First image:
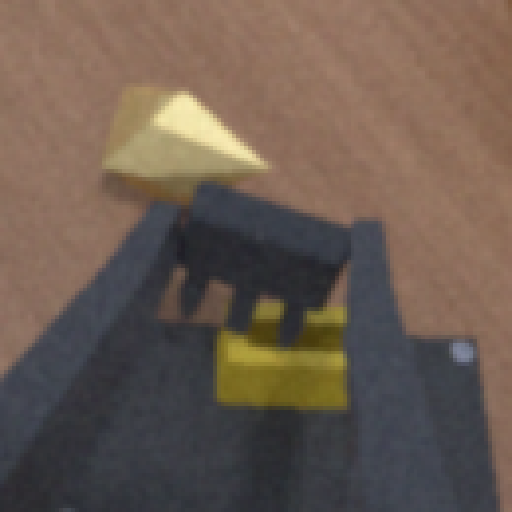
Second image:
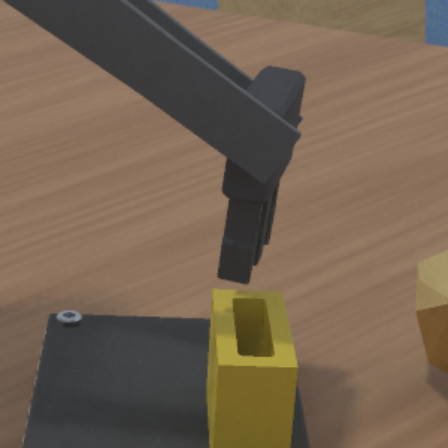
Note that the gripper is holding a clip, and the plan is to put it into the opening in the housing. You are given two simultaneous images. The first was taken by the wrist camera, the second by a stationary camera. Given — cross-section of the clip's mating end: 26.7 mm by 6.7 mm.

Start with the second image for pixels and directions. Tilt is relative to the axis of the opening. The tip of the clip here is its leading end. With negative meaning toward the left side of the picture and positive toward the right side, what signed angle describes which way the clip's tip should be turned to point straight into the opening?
+5°
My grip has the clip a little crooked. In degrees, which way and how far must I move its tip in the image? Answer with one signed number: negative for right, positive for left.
-5°
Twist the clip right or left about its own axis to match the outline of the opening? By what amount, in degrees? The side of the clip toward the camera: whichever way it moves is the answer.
15° right
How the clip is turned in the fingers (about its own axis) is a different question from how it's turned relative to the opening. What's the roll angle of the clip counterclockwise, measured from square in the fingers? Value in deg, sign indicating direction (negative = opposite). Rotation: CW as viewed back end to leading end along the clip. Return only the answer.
-7
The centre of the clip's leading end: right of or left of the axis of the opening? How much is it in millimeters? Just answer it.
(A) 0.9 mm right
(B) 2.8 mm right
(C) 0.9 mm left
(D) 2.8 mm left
D
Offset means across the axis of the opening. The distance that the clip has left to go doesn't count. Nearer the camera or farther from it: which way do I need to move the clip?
Nearer the camera.
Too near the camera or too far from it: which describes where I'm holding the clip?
Too far from it.
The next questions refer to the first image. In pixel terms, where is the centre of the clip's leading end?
[237, 321]
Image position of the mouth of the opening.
[307, 335]
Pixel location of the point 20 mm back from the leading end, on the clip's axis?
[254, 271]
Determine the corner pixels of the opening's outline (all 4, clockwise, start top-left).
[246, 317], [365, 324], [367, 353], [246, 346]
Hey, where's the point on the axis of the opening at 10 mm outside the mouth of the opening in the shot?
[315, 316]
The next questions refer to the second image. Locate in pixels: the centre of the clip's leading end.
[244, 258]
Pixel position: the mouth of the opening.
[252, 325]
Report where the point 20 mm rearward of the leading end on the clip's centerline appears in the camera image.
[258, 171]
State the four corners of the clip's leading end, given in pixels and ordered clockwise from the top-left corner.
[240, 234], [269, 241], [247, 285], [216, 278]
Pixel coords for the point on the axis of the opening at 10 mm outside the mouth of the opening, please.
[255, 281]
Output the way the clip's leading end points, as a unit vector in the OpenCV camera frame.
[-0.11, 0.87, 0.49]
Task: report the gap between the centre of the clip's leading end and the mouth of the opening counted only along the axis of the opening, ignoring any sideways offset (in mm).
7.7
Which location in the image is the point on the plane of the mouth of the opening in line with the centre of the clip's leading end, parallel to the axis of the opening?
[241, 291]
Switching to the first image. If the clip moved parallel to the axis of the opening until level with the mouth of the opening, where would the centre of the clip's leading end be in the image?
[232, 336]
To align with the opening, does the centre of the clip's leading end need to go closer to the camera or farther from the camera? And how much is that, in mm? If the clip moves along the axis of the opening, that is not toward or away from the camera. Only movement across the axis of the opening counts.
6.9 mm farther
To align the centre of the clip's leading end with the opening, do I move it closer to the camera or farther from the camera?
farther
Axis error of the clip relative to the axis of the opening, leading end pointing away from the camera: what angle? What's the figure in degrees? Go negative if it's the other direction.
-5
